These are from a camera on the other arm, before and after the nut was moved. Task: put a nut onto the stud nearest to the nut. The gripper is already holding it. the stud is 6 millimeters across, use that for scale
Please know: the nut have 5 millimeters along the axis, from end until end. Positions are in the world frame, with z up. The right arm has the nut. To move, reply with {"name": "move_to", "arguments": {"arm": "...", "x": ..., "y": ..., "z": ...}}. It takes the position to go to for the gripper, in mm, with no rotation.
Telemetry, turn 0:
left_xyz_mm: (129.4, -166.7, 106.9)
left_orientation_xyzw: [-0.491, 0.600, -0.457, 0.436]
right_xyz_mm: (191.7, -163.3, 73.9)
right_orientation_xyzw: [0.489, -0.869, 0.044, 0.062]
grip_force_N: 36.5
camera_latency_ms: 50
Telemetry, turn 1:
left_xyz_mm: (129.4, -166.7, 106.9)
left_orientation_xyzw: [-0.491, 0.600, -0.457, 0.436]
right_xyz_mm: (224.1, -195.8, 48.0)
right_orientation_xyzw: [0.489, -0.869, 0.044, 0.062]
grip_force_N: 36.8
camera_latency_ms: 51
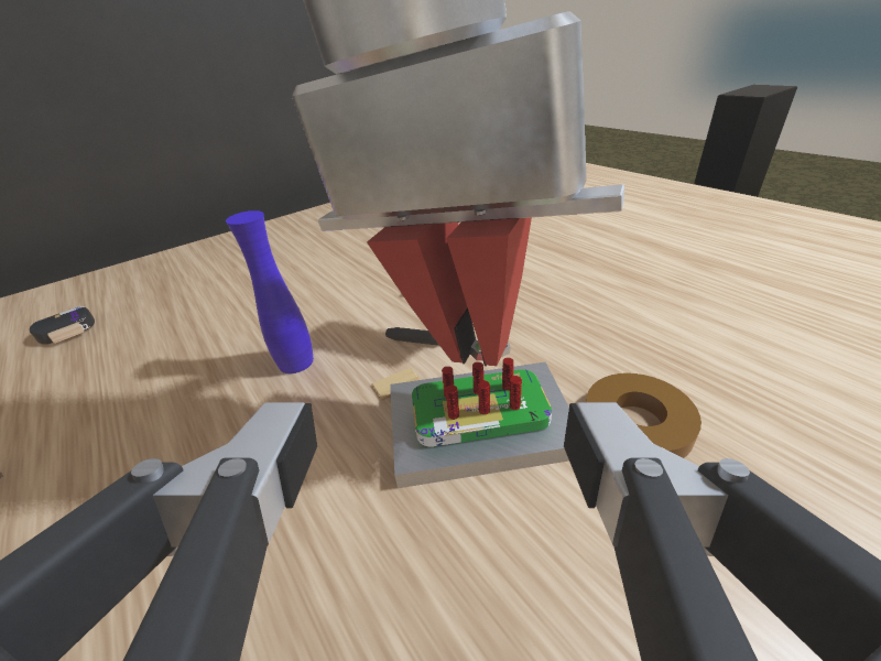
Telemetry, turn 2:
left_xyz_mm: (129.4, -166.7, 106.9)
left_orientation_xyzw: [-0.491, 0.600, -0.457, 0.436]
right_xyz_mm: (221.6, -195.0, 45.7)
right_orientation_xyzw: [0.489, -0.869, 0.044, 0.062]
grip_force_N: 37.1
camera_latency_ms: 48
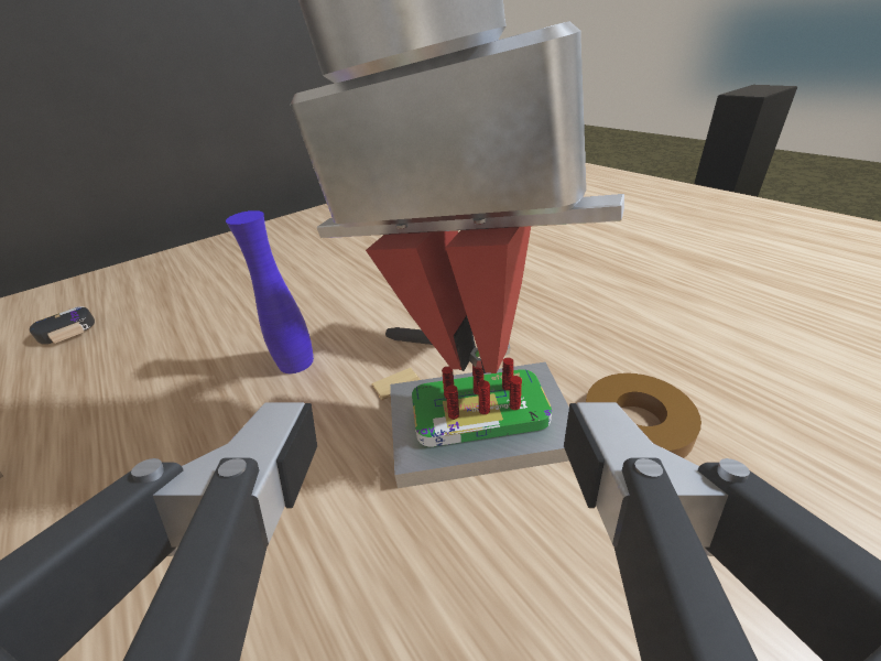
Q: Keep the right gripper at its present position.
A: {"name": "move_to", "arguments": {"arm": "right", "x": 221.6, "y": -195.0, "z": 45.7}}
